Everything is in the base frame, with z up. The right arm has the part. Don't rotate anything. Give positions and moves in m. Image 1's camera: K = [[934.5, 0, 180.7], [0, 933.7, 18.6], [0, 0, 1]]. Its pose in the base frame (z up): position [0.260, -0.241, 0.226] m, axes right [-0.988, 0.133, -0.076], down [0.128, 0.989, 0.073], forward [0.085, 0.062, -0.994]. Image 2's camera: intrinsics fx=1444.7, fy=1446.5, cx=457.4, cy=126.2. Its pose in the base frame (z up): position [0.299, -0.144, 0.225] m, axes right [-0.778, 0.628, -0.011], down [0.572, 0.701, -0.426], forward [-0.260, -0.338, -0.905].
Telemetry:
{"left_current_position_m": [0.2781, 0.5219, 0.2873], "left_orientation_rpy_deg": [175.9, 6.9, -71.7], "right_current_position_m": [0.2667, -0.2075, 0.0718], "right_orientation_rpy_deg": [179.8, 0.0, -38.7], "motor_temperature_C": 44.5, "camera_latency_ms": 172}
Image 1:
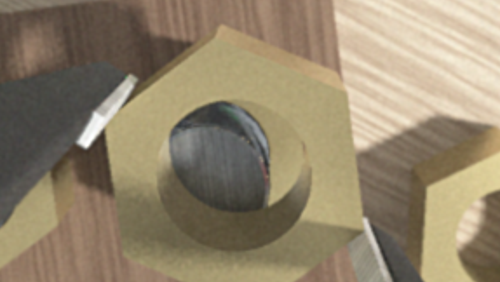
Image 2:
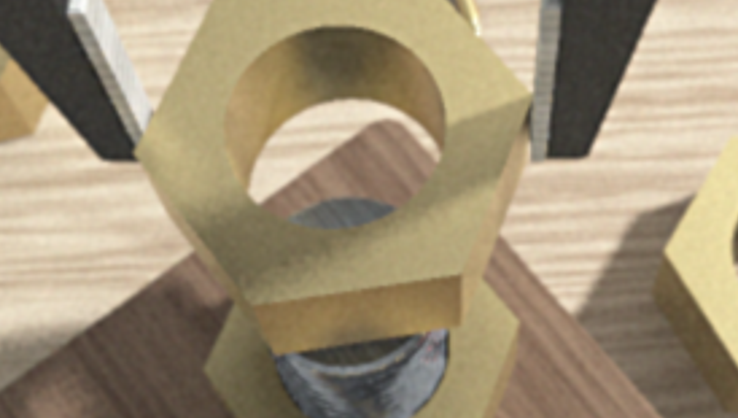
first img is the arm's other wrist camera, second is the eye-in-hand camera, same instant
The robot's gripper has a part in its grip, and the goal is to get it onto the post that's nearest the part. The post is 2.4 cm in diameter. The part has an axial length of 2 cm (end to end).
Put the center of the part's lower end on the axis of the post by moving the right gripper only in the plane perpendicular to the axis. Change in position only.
[0.0068, 0.0080, 0.0000]
